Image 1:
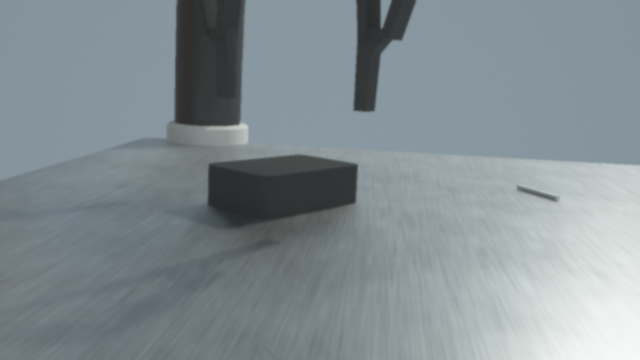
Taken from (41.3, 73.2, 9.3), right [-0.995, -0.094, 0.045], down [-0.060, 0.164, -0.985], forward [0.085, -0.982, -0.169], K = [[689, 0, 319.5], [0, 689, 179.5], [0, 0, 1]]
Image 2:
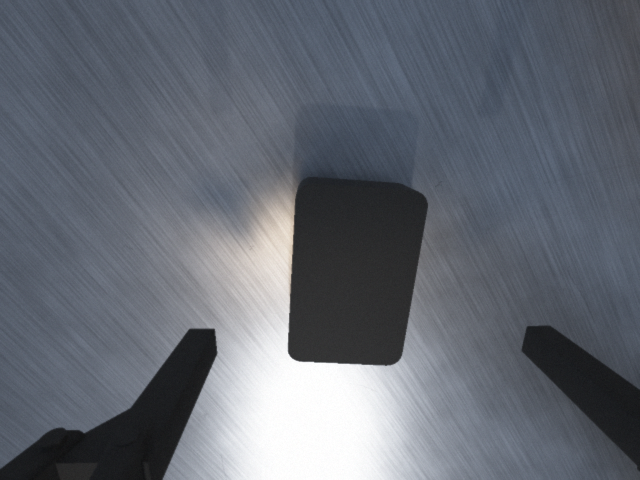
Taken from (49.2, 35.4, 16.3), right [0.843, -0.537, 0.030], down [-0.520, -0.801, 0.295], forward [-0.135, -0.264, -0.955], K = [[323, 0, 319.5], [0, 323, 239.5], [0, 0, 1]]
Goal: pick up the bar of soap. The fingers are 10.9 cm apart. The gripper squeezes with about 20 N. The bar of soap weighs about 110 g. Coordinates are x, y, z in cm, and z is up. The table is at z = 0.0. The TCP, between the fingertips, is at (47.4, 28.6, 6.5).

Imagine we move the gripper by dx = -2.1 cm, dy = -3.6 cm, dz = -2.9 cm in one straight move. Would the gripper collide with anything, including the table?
No

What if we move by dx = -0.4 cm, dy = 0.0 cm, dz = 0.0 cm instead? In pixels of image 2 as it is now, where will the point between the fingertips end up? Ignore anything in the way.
(362, 345)

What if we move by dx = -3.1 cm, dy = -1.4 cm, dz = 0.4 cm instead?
(320, 414)

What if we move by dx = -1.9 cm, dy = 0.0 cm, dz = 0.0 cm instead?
(326, 365)

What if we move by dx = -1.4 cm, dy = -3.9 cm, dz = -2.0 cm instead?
(379, 390)

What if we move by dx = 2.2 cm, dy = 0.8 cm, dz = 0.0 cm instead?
(417, 290)

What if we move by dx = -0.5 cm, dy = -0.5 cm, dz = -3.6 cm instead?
(353, 308)

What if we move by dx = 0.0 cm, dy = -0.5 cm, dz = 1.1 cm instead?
(385, 371)

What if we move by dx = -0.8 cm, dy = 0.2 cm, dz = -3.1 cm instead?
(341, 305)
